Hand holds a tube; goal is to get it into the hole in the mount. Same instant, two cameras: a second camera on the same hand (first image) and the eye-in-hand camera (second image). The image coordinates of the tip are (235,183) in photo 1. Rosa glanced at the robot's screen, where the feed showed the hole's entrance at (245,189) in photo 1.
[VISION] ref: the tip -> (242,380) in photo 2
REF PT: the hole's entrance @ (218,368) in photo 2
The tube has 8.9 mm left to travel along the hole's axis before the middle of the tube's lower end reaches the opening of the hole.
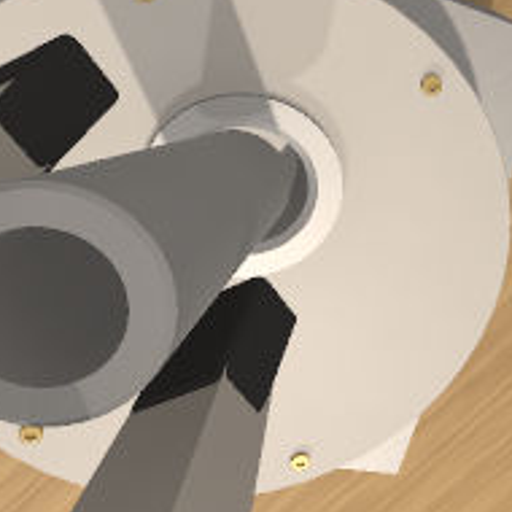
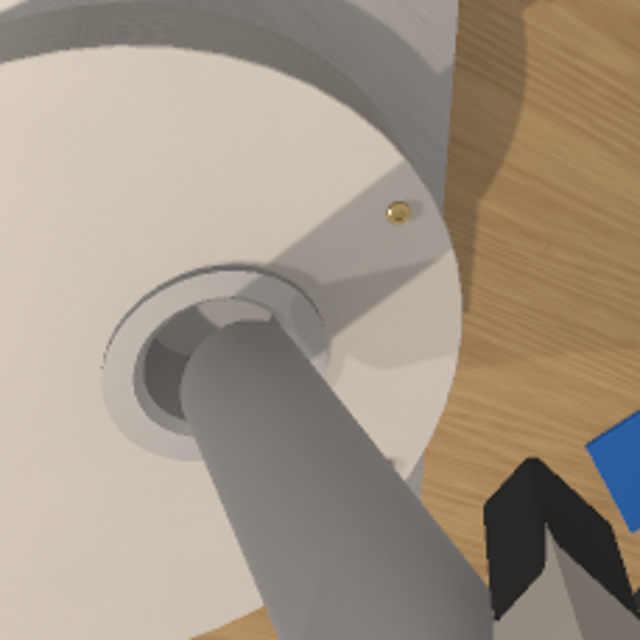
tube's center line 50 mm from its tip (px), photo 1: (184,216)
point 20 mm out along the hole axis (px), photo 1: (252,222)
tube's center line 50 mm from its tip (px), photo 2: (333,535)
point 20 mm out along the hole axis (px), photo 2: (226,445)
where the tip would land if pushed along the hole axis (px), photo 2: (238,349)
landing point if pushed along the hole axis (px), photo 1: (233,170)

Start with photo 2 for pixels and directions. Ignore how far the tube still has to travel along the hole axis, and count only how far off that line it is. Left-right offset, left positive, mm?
-4.1 mm

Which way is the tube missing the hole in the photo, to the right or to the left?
It's missing it to the right.

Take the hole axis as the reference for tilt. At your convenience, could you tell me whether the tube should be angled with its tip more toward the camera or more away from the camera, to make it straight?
Toward

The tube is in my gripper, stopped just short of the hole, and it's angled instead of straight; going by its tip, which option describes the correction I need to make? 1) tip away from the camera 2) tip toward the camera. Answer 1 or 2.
2

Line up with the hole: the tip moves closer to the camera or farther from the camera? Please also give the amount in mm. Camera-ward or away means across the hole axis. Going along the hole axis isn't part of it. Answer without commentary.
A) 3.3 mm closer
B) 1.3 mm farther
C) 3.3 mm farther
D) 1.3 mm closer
C

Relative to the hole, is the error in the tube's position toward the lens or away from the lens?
Toward the lens

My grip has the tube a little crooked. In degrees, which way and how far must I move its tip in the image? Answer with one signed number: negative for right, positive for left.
-10°

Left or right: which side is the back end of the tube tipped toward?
Right
